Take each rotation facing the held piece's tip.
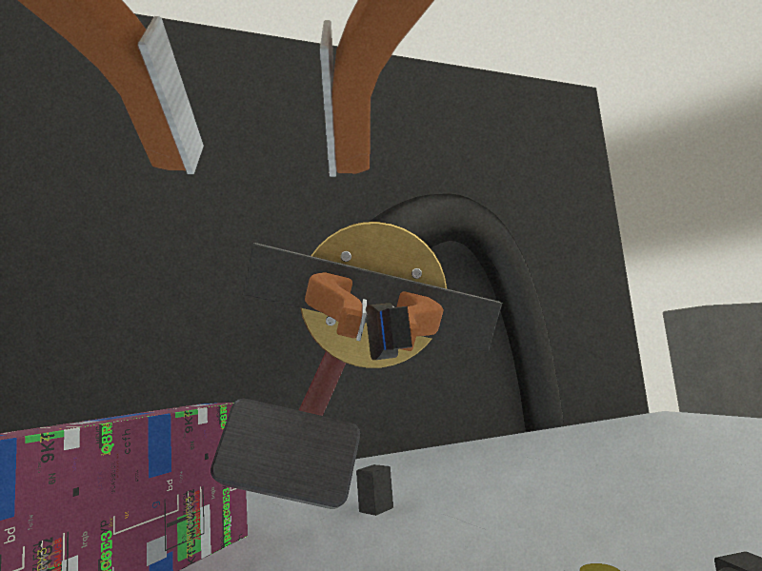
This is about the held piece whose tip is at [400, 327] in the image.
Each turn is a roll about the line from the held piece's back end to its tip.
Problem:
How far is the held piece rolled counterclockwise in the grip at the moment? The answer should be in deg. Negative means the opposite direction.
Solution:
20
